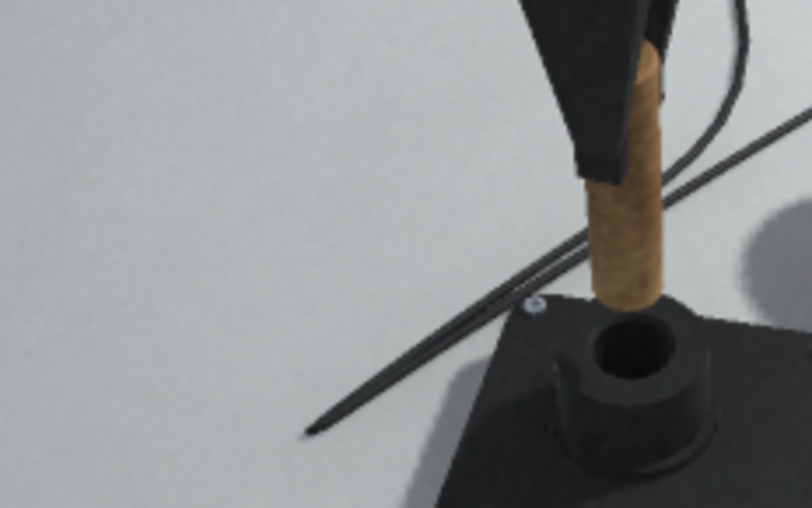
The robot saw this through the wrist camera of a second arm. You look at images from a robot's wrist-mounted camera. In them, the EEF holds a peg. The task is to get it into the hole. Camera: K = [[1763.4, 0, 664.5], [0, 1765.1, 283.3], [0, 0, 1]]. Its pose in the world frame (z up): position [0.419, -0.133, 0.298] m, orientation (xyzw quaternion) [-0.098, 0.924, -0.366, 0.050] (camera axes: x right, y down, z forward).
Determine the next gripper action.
It's lined up and straight, so guide it straight in.

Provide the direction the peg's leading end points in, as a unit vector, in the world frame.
[0.01, 0.00, -1.00]

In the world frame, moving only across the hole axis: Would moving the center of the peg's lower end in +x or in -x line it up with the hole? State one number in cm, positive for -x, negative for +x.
0.00

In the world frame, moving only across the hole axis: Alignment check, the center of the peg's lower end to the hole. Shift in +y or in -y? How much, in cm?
0.00 cm

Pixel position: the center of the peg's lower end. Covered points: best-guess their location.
(628, 287)

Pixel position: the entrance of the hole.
(631, 345)

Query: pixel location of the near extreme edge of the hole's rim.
(632, 375)

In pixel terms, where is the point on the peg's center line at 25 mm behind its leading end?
(623, 192)

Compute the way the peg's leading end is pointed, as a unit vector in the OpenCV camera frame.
[0.02, 0.68, 0.73]

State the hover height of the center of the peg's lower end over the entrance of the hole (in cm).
1.66 cm

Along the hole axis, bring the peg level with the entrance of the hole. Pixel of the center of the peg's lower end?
(631, 345)

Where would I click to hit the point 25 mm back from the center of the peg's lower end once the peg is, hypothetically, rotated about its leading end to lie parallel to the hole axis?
(623, 192)
